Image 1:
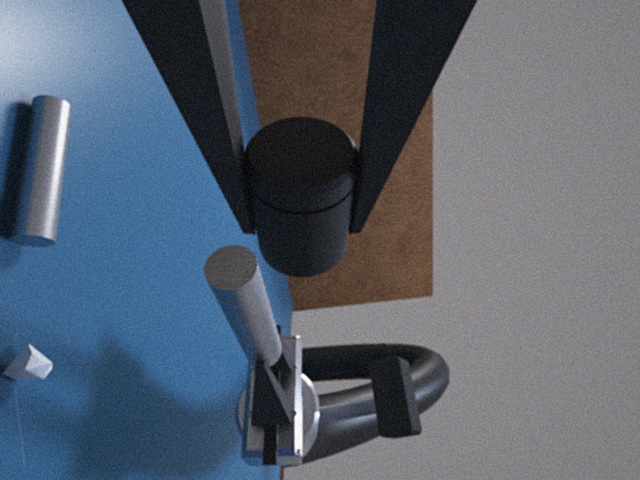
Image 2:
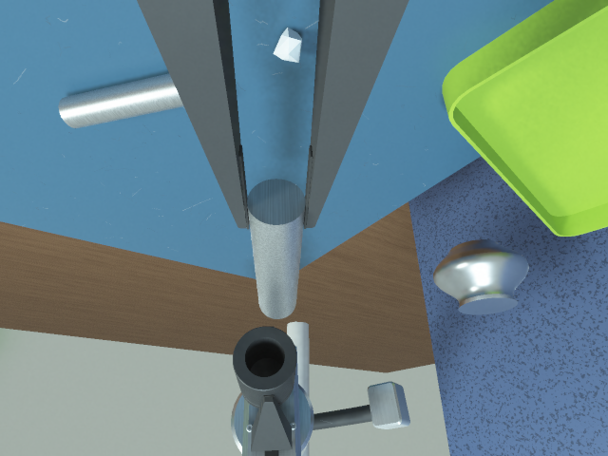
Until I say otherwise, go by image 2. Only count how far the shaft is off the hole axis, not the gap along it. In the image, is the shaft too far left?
No

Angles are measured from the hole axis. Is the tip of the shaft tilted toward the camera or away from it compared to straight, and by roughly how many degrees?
Away from the camera, 3°

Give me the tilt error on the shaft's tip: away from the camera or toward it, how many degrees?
Away from the camera, 3°

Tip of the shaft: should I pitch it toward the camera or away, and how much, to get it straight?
Toward, 3°

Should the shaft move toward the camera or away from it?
toward

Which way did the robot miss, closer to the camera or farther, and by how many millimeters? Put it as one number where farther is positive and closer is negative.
+28 mm

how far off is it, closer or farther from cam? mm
farther, 28 mm
